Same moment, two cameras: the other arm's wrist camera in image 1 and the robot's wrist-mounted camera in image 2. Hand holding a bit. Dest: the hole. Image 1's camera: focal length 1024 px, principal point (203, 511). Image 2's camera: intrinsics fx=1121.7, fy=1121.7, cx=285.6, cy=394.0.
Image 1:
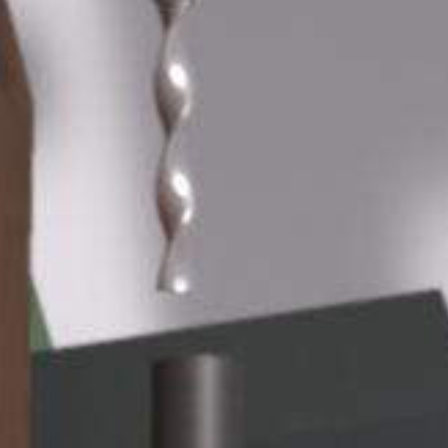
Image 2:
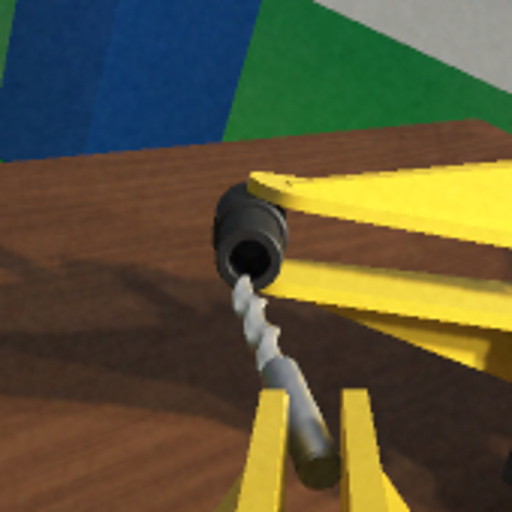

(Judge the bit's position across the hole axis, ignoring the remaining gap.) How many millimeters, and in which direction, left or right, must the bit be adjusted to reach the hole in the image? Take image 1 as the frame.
2.9 mm, right
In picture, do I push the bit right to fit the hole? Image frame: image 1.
Yes
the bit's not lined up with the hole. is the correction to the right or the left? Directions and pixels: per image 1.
to the right
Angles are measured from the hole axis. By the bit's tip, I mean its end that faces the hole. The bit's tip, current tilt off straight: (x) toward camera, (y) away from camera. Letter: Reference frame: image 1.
y
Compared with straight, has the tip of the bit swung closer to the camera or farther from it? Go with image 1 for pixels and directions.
farther
